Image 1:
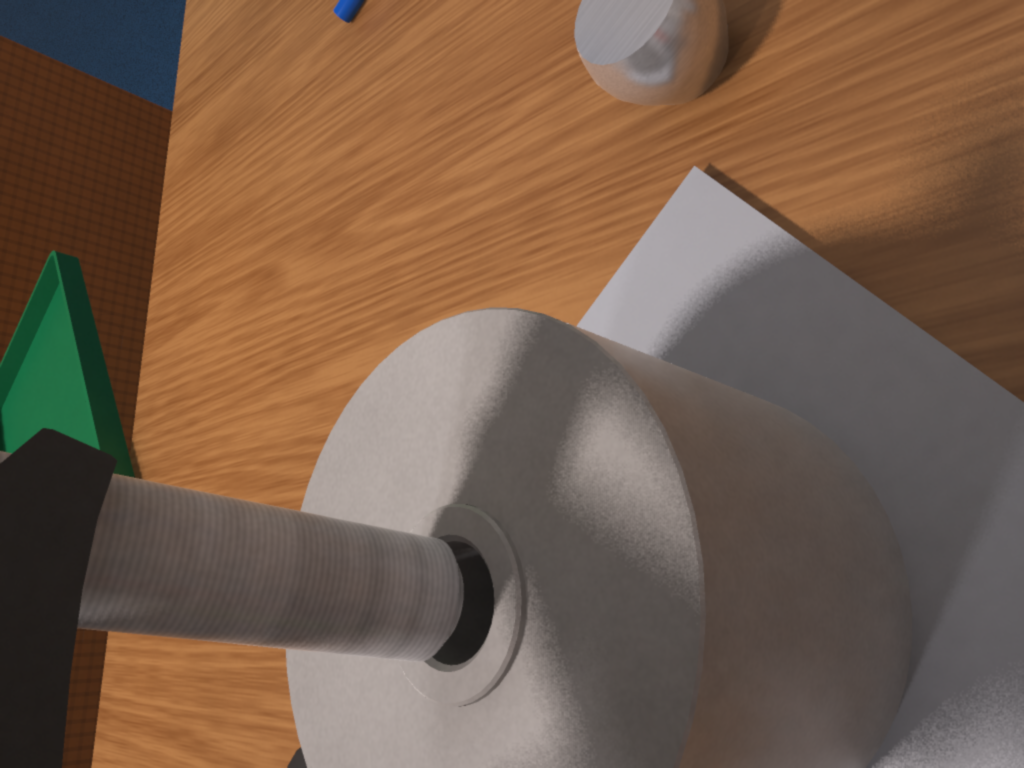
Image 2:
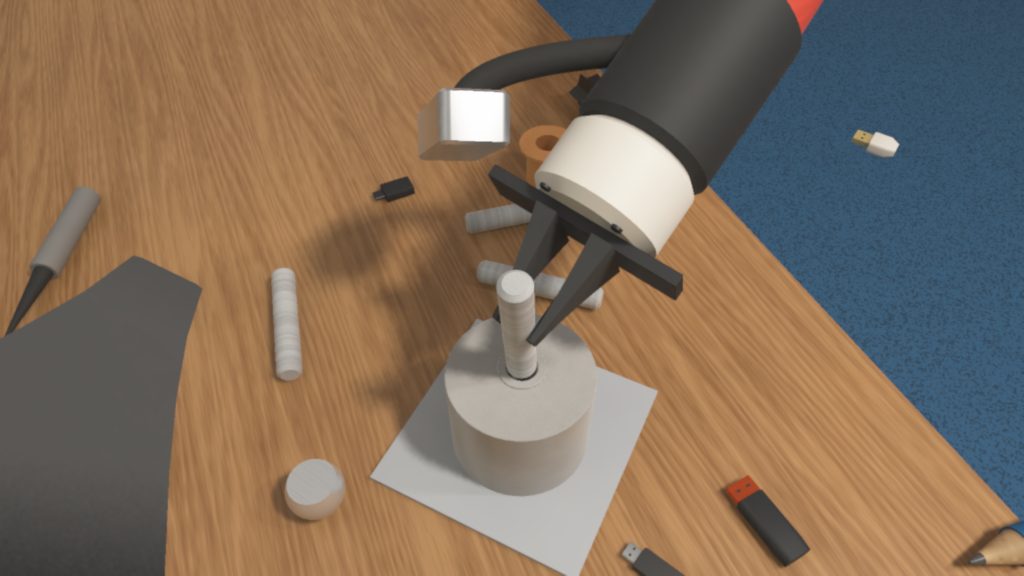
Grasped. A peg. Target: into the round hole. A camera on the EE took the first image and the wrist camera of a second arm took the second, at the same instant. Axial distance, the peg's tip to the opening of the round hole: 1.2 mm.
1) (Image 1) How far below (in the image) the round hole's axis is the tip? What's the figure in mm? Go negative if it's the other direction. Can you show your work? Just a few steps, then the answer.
Tip at (439, 600), round hole at (447, 601)
Gap along the axis ≈ 1.2 mm
Pushed straight in, it lands at (446, 600)
Its miss has a component of 1.0 px toward the top of the picture
Scale that way ≈ 8.7 px/mm
Offset = 1.0 / 8.7 = 0.1 mm
Final answer: -0.1
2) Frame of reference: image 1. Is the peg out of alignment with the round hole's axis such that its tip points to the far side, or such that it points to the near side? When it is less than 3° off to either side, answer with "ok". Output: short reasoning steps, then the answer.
If it were straight, the peg would be seen about 48° from end-on
It's seen about 58° from end-on
Its back end leans 58 - 48 = 10° to the far side, so its tip points to the near side
Final answer: Near side
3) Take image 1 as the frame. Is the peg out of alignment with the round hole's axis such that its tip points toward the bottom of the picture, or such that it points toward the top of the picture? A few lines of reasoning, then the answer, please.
Tip at (439, 600)
30 mm back along its center line: (181, 562)
If it were straight, that would be at (195, 597)
The difference has a component of 36.5 px toward the top of the picture
At about 10.88 px/mm, that's 36.5 / 10.88 = 3.4 mm
Its back end leans asin(3.4 / 30) = 7° that way, so its tip points toward the bottom of the picture
Final answer: Down
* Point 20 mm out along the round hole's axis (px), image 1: (301, 600)
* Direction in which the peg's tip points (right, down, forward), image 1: [0.79, 0.27, 0.55]
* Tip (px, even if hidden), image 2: (521, 365)
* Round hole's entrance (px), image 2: (521, 367)
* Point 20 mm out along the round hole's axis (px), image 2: (522, 341)
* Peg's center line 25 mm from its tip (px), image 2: (519, 343)
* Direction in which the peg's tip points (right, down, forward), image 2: [0.04, 0.49, 0.87]
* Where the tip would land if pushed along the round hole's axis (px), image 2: (521, 367)
